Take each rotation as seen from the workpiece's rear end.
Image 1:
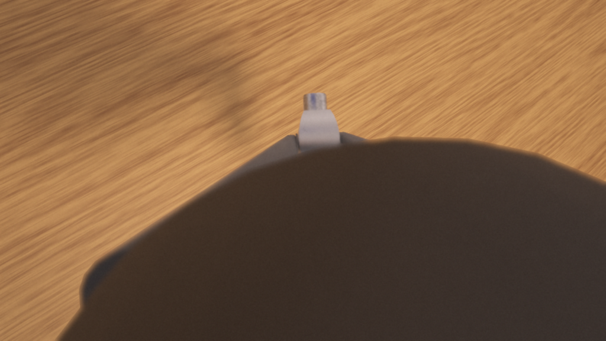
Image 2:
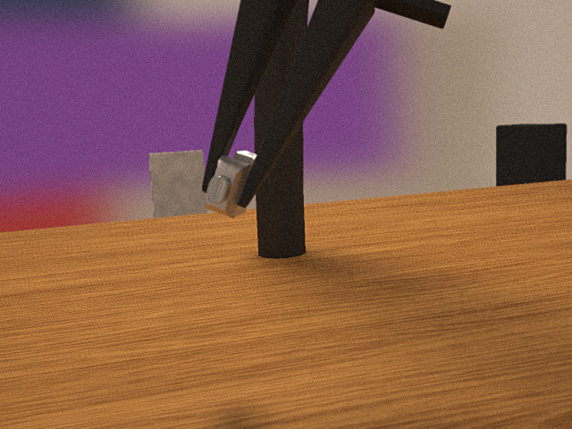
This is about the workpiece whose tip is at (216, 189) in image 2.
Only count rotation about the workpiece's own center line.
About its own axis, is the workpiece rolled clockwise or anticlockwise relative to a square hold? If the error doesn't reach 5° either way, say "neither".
neither
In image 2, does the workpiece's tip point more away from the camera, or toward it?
toward
